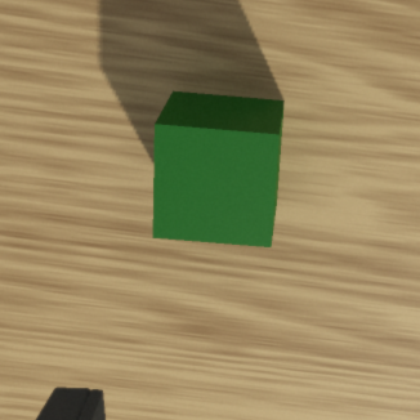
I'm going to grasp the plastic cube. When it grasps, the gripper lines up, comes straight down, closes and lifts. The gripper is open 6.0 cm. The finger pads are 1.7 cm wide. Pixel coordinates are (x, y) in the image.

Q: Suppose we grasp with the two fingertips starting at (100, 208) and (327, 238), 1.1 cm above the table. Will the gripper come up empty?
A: No.
